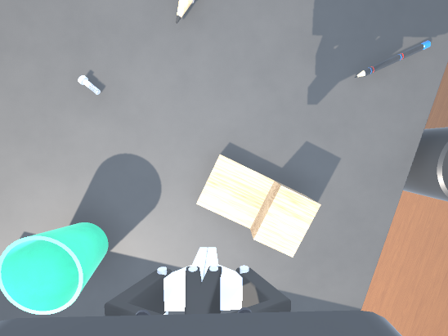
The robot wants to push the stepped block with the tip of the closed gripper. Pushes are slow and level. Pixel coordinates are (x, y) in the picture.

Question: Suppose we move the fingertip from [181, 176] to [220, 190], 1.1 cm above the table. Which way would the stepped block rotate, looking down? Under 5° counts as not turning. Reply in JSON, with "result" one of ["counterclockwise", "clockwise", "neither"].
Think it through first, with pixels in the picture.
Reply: In the picture, it goes mostly right.
The center of mass is at [266, 207].
The push's line passes through the center of mass.
Pushing right, through the center of mass, slides it with almost no turn.
Answer: {"result": "neither"}
